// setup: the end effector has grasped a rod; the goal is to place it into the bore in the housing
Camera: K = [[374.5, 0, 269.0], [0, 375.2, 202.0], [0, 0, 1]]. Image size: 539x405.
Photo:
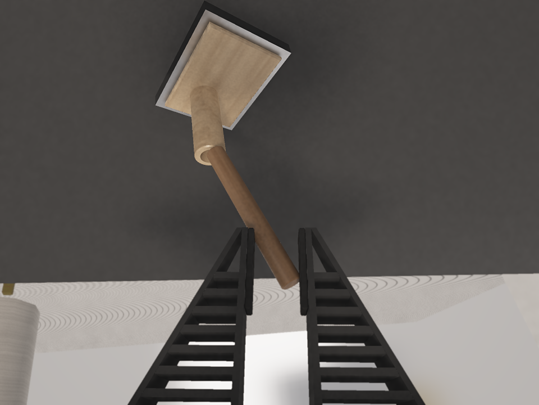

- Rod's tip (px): (215, 152)
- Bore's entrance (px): (210, 156)
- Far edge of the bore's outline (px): (211, 162)
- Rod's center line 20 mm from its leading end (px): (244, 202)
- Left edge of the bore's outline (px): (200, 157)
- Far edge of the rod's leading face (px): (215, 158)
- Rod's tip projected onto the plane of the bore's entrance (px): (214, 147)
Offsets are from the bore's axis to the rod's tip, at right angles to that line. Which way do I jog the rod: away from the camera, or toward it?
away
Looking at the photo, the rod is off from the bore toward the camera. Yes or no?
Yes
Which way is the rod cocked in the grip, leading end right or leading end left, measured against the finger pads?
Left
